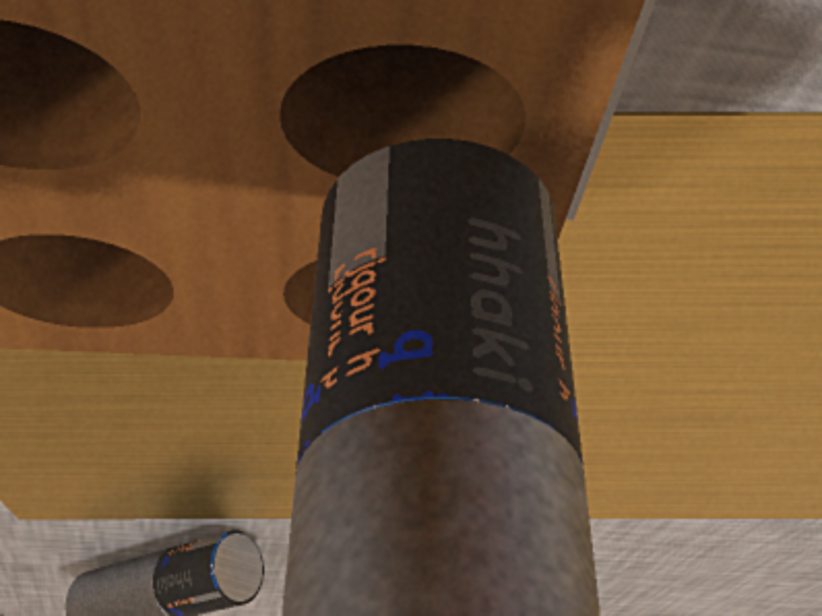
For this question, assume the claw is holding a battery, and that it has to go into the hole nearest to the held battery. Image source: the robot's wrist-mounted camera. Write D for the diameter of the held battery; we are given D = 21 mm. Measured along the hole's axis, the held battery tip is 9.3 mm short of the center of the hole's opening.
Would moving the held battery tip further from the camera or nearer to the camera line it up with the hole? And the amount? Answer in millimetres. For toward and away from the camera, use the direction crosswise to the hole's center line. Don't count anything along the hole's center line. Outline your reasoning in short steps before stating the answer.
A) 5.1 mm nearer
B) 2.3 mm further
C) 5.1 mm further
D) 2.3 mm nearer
Tip at (438, 222), hole at (403, 122)
Gap along the axis ≈ 9.3 mm
Pushed straight in, it lands at (438, 137)
Its miss has a component of 14.1 px further from the camera
Scale that way ≈ 6.17 px/mm
Offset = 14.1 / 6.17 = 2.3 mm
Answer: D
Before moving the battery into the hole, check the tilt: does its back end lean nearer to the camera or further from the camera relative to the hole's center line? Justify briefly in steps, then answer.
If it were straight, the battery would be seen about 59° from end-on
It's seen about 46° from end-on
Its back end leans 59 - 46 = 13° nearer to the camera, so its tip points further from the camera
Answer: Nearer
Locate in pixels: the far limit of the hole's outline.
(403, 188)
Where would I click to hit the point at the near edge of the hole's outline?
(402, 44)
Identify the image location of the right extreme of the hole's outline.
(525, 124)
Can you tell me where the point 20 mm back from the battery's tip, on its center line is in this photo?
(439, 409)
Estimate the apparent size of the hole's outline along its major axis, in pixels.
246 px
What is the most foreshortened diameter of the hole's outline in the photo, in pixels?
143 px
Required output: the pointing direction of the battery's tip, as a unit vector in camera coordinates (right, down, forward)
[-0.01, -0.65, 0.76]
